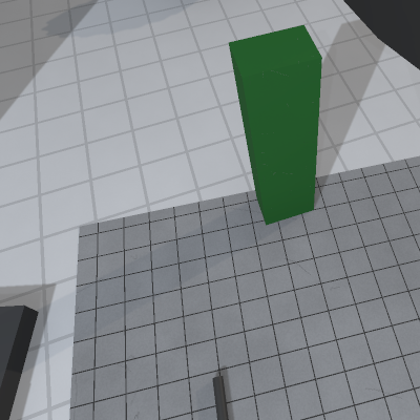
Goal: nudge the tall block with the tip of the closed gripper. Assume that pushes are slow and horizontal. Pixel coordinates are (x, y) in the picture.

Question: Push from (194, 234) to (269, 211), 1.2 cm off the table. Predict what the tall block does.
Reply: It slides, and turns counterclockwise by about 10° (seen from above).
